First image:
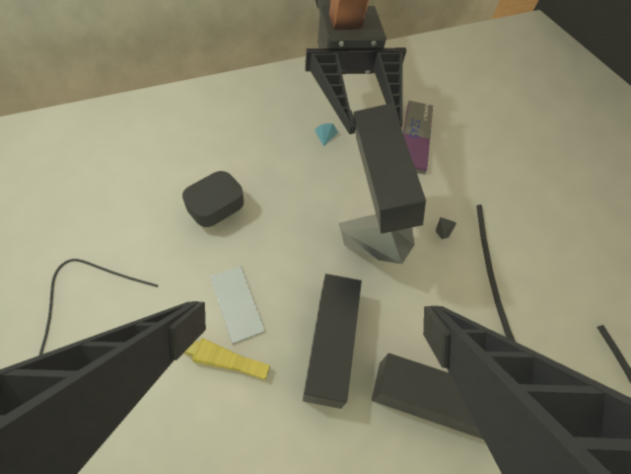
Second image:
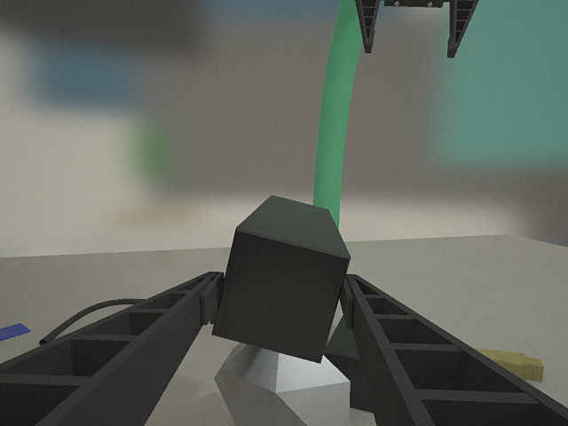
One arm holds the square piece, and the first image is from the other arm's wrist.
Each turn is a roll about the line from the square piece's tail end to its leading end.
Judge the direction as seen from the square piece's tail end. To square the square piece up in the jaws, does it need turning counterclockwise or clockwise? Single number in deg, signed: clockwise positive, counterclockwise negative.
-14

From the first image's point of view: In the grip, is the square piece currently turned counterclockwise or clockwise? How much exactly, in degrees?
Counterclockwise, 14°

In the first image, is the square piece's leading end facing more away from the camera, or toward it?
Toward

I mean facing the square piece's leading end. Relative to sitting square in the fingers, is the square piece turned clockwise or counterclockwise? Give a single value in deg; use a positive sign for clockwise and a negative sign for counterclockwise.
-14
